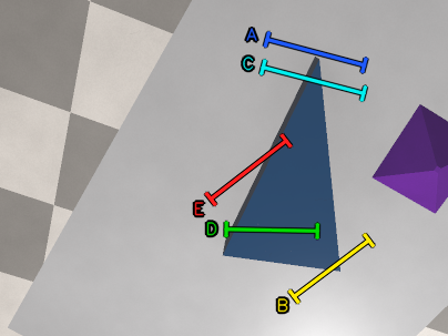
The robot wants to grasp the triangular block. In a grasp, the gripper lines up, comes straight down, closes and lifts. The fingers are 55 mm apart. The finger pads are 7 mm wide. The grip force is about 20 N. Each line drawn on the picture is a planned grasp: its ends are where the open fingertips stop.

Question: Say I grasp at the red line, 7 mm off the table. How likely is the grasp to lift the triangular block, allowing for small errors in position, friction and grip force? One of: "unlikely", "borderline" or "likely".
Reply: unlikely
